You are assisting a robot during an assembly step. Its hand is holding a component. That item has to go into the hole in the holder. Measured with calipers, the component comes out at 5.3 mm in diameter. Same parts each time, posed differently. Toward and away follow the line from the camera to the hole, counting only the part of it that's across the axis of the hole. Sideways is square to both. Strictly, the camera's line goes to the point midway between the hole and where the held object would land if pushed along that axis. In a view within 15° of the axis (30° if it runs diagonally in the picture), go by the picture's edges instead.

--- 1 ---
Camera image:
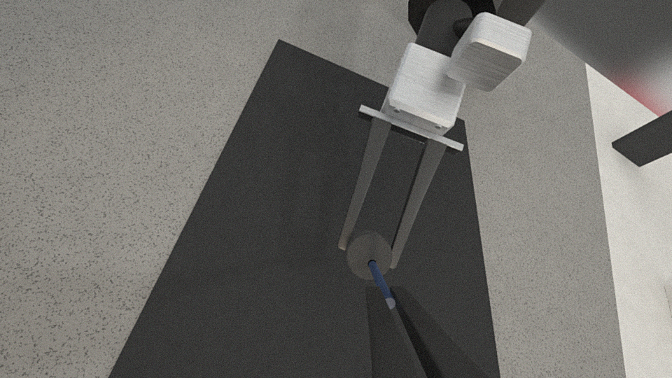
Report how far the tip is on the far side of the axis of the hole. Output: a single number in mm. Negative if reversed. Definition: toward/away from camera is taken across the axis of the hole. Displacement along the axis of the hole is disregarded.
0.0
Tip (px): [372, 264]
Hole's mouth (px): [372, 263]

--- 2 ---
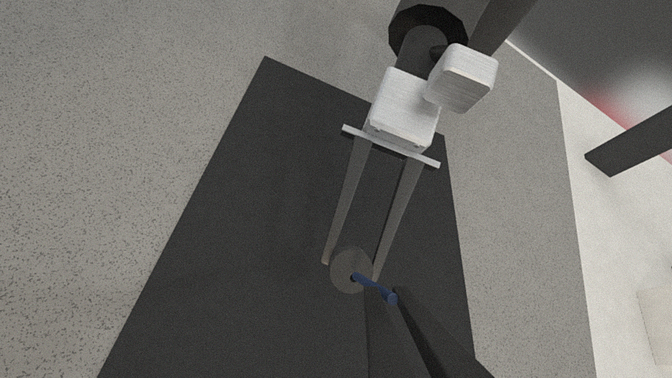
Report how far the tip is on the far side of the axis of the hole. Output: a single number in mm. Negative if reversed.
-4.4
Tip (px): [355, 275]
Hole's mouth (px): [353, 278]

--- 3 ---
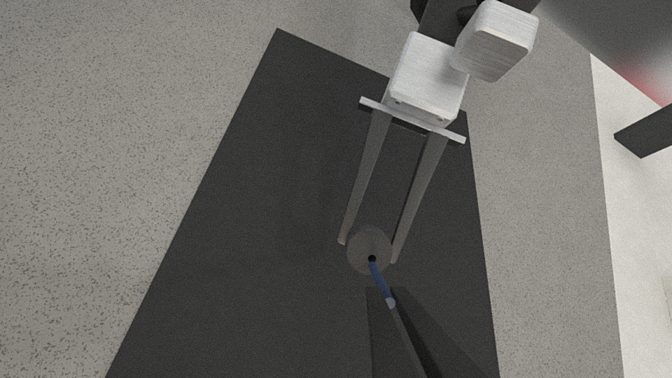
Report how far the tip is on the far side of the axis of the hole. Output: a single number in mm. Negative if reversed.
3.9
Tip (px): [372, 265]
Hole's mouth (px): [372, 259]

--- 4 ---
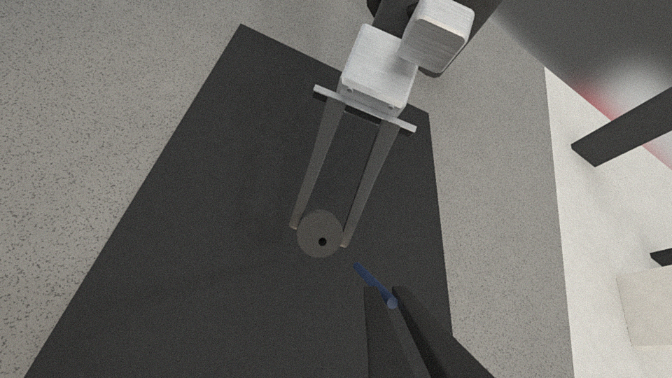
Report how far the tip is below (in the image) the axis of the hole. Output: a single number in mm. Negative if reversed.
15.9
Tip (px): [356, 266]
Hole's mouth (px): [322, 241]

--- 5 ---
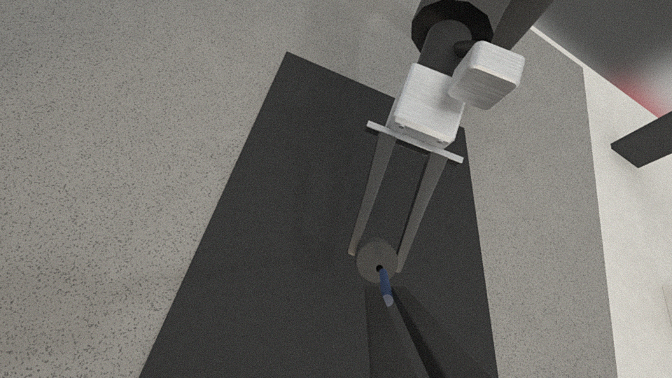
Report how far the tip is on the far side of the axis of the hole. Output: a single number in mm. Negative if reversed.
-3.4
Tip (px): [383, 272]
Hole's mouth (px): [379, 268]
